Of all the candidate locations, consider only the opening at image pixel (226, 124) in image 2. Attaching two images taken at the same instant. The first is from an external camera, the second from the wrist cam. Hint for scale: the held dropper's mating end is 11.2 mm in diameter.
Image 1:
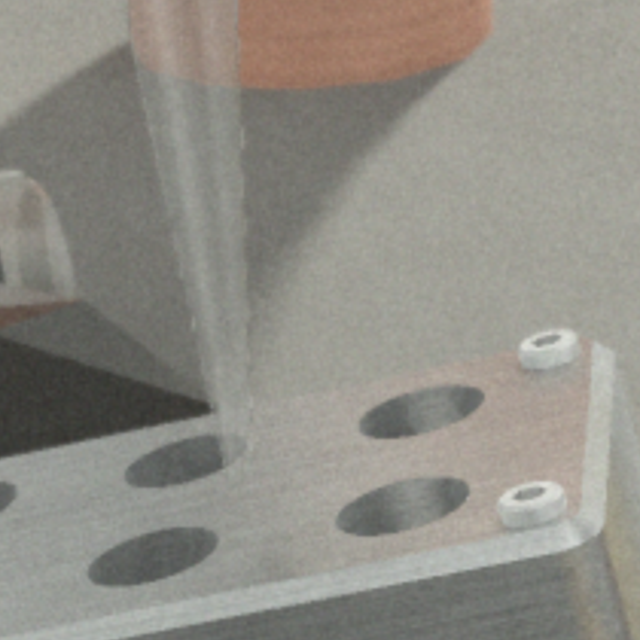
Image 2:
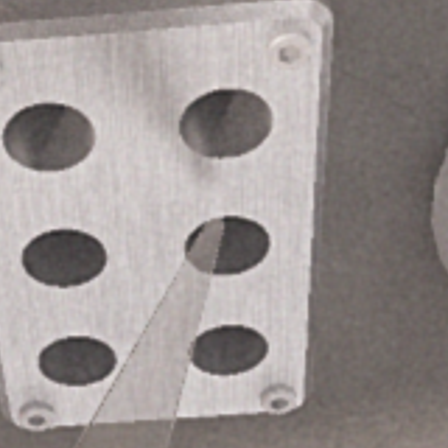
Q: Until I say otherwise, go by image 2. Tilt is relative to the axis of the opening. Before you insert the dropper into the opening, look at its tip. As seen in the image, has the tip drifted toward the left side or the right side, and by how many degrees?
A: The right side, 20 degrees

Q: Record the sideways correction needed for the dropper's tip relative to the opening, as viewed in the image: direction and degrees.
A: Left, 20°

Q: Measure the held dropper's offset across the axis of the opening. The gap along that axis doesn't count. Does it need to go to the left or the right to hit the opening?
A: right

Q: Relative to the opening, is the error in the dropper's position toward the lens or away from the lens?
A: Away from the lens

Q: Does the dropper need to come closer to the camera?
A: Yes.

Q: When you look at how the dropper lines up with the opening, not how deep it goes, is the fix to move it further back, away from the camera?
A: No

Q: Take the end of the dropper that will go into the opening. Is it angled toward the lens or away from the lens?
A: Away from the lens

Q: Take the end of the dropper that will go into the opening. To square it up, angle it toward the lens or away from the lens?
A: Toward the lens
